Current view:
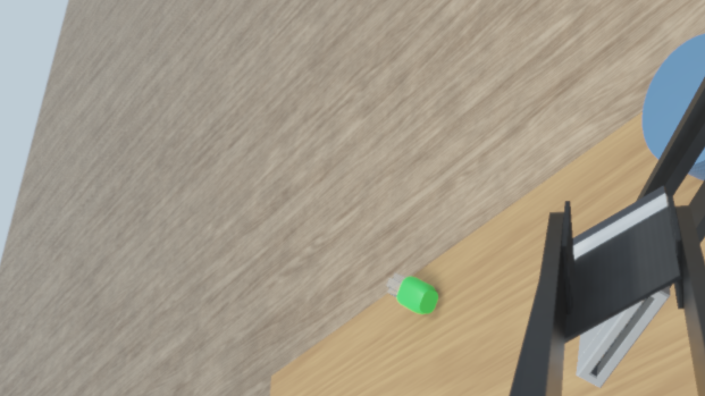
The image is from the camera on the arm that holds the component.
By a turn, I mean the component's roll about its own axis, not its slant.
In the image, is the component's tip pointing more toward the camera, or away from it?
Away
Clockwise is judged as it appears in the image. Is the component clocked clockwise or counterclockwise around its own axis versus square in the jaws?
Counterclockwise
